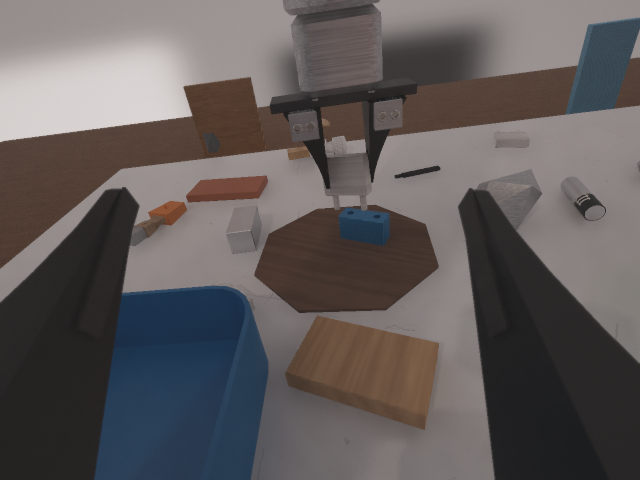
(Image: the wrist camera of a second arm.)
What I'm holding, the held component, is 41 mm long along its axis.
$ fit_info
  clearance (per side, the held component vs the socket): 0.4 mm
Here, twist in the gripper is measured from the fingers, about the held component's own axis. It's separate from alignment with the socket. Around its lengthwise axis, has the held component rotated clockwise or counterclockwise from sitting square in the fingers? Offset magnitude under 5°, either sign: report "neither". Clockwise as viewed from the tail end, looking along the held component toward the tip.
Clockwise
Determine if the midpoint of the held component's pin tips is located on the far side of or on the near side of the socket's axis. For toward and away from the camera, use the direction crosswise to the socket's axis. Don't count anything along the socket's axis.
Near side
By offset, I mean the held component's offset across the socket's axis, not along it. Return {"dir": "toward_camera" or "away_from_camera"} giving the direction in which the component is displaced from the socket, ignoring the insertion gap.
{"dir": "toward_camera"}
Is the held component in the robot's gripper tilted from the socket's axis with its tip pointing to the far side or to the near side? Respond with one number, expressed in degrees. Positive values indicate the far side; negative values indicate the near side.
-10
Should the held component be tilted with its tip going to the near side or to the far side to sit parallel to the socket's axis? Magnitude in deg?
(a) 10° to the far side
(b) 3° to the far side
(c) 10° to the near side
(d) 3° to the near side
a
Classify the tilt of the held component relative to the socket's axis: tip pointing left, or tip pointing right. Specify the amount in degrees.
Right, 3°
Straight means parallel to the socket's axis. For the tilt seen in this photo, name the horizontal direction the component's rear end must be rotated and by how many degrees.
Right, 3°
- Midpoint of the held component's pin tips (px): (350, 209)
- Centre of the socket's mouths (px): (363, 214)
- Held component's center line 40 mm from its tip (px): (343, 156)
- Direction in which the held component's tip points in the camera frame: [0.17, 0.90, 0.39]
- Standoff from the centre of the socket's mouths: 9.7 mm
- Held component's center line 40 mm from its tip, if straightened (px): (346, 158)
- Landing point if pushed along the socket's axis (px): (351, 220)
